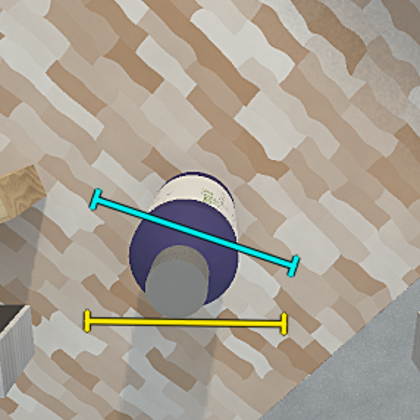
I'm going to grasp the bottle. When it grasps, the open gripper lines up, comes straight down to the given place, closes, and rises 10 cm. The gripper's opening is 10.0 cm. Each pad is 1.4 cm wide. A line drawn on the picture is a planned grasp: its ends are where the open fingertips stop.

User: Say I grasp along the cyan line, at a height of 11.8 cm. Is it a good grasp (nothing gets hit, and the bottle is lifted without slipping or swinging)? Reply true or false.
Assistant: false
